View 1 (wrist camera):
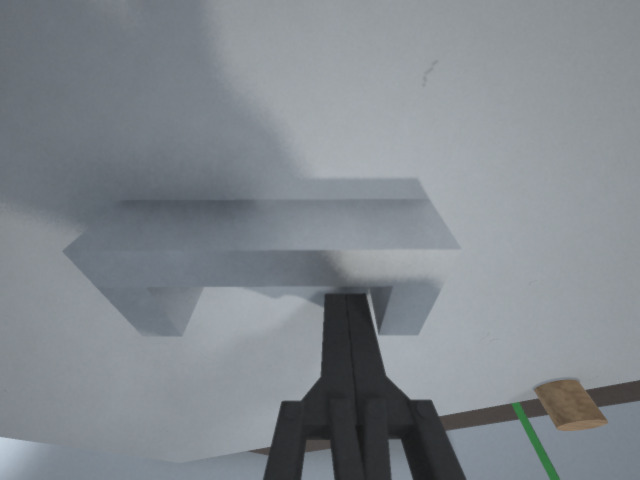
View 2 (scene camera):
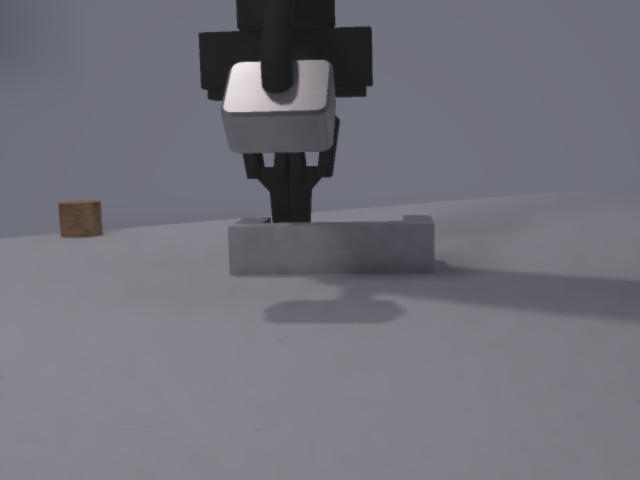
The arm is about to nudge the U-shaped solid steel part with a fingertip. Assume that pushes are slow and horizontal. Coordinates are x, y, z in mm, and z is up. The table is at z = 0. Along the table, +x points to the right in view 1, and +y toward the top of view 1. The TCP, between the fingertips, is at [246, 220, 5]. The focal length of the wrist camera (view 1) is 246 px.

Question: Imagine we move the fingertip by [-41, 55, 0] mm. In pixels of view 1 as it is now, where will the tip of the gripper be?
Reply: [231, 209]

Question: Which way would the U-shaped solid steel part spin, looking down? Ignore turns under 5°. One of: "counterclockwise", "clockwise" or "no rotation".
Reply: no rotation

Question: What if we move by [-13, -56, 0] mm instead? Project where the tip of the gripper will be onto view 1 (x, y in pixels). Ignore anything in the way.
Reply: [318, 358]

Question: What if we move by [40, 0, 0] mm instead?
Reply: [428, 306]

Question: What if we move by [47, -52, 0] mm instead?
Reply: [415, 355]
